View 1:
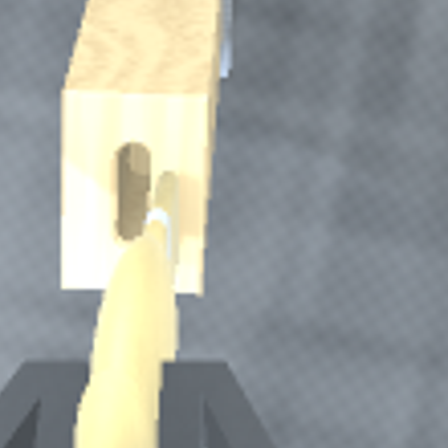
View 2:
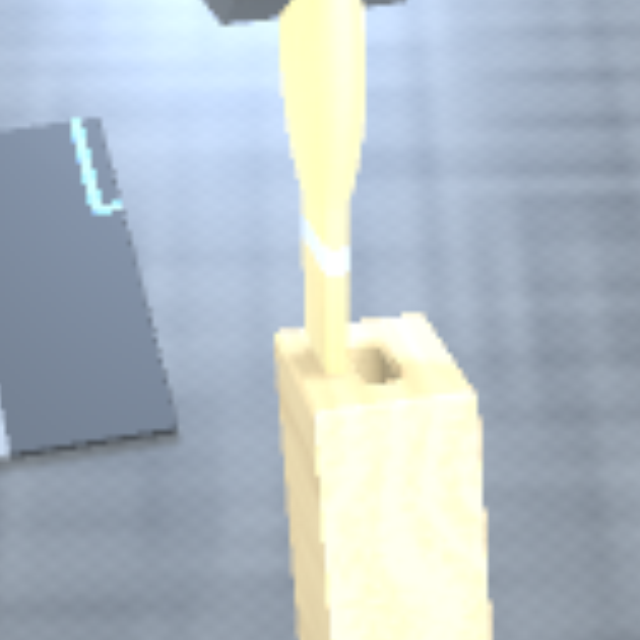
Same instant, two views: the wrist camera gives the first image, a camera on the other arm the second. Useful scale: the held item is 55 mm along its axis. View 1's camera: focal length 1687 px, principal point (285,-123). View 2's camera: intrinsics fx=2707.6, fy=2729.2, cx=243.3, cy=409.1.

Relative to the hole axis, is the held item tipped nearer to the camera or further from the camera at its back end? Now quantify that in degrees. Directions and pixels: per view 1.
5° nearer

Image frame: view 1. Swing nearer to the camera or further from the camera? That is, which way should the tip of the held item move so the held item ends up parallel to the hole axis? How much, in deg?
5° nearer

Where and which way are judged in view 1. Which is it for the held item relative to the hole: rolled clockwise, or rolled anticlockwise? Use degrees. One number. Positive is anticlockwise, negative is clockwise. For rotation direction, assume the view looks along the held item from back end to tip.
3

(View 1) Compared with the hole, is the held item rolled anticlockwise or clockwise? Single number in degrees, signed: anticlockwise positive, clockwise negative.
3

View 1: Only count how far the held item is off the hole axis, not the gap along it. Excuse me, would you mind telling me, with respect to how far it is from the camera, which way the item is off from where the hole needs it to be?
Too far from the camera

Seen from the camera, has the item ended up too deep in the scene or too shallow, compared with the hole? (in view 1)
Too deep

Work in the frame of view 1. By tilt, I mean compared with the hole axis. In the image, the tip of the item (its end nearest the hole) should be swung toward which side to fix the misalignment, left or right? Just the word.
left

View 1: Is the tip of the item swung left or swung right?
It's swung right.
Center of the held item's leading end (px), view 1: (169,216)
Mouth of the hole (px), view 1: (133,196)
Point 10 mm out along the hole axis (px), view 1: (123,252)
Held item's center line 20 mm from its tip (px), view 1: (144,318)
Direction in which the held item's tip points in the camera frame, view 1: [0.04, -0.23, 0.97]
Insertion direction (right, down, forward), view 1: [0.00, -0.33, 0.95]
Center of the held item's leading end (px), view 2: (326,352)
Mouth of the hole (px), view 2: (371,360)
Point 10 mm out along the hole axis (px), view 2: (363,247)
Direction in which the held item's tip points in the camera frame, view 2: [0.03, 0.90, 0.43]
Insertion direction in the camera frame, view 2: [0.08, 0.93, 0.35]
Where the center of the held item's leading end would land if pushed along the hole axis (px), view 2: (327,359)
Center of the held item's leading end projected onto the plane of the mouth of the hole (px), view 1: (169,213)

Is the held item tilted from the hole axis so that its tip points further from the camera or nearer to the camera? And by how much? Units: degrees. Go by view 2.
5° further
